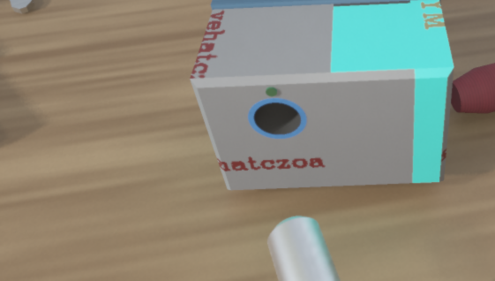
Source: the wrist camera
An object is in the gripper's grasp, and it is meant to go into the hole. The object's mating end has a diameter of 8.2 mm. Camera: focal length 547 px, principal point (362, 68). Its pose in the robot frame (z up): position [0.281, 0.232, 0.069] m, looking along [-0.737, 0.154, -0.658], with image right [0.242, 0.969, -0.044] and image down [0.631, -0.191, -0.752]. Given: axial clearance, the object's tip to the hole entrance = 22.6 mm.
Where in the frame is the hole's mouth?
(277, 119)

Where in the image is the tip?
(291, 228)

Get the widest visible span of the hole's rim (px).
47 px

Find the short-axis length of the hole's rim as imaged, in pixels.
32 px

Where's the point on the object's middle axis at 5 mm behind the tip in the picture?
(300, 255)

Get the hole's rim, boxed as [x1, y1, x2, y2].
[253, 102, 301, 134]

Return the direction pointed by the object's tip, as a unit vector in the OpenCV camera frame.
[-0.37, -0.61, 0.70]

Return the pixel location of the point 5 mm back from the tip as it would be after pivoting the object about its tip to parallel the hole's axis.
(288, 257)

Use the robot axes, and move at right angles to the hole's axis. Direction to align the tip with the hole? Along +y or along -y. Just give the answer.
-y

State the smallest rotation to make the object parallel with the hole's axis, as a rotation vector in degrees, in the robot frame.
[0, -1, -21]

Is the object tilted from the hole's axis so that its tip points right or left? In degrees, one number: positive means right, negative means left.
-20.7

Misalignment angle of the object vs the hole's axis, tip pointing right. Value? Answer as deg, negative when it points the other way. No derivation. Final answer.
-20.7

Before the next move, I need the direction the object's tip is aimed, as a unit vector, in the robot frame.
[-0.99, -0.14, 0.02]

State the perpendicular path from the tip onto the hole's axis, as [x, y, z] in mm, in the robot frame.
[-1.0, -4.2, 1.0]
